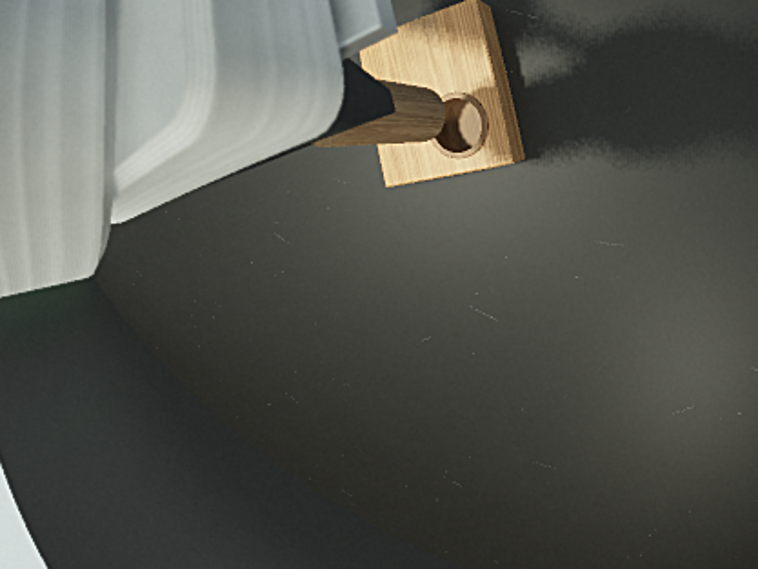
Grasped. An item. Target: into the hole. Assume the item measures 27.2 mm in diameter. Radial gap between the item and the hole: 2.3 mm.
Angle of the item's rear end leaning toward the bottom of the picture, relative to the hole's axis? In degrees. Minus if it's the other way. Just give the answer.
-3

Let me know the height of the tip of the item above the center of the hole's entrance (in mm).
40.2 mm

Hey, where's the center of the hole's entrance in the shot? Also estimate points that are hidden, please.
(456, 125)

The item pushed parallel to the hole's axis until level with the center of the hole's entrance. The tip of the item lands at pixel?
(455, 113)

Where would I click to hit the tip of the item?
(421, 114)

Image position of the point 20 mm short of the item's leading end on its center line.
(398, 113)

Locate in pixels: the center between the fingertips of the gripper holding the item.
(362, 113)

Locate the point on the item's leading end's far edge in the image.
(398, 116)

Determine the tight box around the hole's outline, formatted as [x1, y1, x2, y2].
[432, 98, 481, 152]

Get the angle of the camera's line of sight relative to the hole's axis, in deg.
25°
